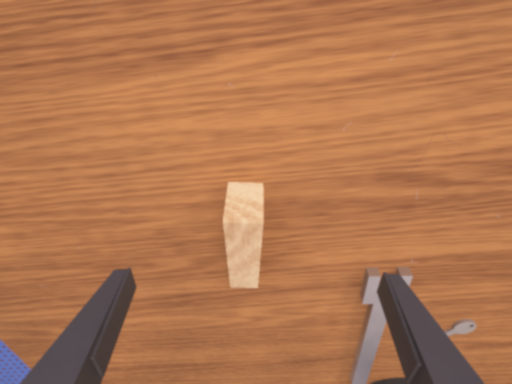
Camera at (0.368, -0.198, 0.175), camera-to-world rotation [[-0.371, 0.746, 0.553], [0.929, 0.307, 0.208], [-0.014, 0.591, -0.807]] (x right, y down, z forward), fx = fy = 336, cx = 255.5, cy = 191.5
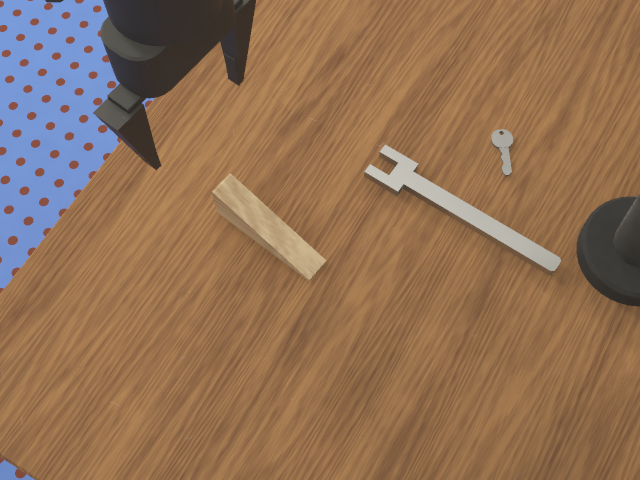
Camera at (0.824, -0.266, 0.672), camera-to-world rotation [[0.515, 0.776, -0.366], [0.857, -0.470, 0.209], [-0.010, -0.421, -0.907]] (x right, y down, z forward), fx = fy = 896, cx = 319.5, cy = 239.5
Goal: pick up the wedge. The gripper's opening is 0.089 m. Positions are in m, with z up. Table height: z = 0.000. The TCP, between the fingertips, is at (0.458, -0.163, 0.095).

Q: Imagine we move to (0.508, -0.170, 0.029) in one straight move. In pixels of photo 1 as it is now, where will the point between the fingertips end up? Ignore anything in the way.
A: (216, 236)

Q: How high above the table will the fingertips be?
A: 0.029 m

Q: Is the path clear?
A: Yes

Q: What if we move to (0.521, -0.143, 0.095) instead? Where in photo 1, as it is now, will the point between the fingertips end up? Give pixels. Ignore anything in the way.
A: (246, 368)

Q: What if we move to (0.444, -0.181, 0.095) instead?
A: (220, 237)

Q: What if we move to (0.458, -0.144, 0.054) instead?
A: (294, 219)

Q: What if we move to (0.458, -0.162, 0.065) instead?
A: (259, 224)

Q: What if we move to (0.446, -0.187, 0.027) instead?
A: (221, 139)

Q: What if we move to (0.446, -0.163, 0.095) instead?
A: (270, 256)
